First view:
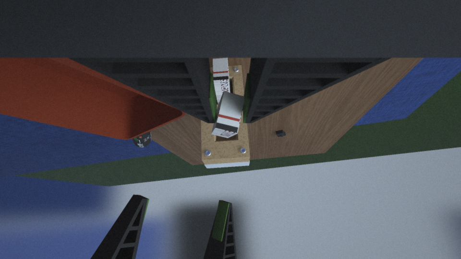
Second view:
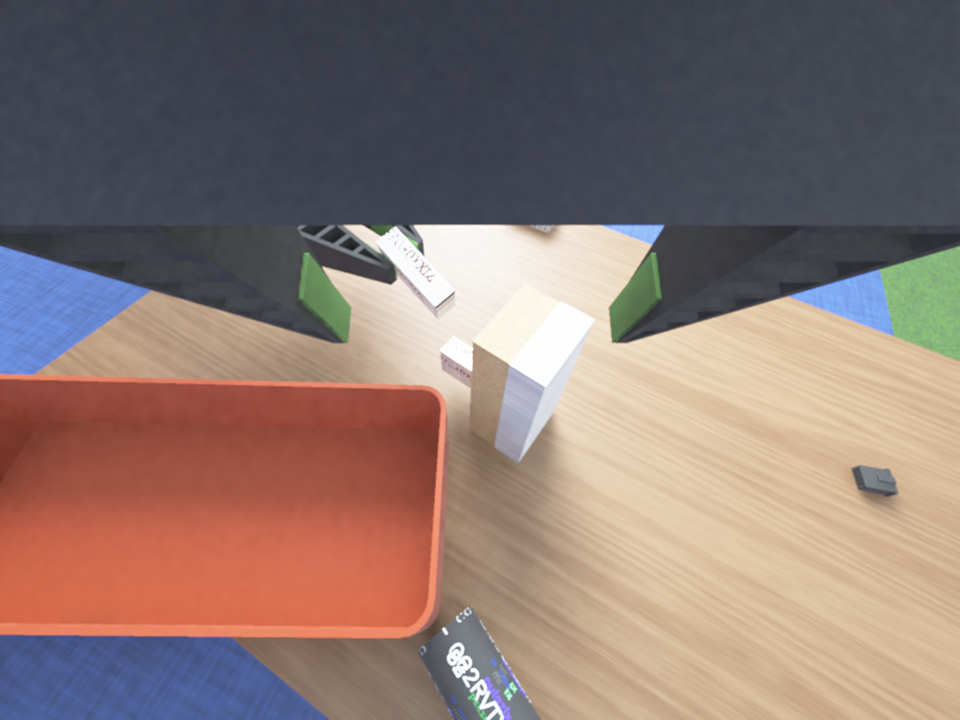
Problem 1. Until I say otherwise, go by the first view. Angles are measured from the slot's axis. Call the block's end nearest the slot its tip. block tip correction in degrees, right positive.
6.9
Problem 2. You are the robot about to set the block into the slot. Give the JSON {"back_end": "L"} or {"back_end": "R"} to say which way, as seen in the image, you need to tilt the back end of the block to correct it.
{"back_end": "L"}
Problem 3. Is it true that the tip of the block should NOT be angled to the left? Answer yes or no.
yes
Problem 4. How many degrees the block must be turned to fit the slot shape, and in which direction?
15.6° counterclockwise
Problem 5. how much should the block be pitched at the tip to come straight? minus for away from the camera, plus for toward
+16.6°
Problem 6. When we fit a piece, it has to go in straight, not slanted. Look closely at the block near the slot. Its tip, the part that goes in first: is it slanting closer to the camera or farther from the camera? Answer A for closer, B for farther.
B
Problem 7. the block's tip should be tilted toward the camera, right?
yes
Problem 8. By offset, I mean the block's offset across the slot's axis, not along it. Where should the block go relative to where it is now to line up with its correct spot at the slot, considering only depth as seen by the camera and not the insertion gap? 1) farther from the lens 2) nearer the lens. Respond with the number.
1
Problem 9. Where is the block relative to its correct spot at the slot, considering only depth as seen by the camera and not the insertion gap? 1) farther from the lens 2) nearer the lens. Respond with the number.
2
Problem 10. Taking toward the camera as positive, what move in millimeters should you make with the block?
-10 mm
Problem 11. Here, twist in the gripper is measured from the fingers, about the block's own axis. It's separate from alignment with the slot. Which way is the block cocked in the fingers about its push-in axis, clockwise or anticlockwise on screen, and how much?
clockwise, 12.8°
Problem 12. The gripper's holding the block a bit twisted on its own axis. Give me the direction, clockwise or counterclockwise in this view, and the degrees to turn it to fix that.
Counterclockwise, 12.8°
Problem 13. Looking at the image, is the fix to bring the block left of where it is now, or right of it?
The fix is to bring it right.
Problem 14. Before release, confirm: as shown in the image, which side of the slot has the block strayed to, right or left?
Left
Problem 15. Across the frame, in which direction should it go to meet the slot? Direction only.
right
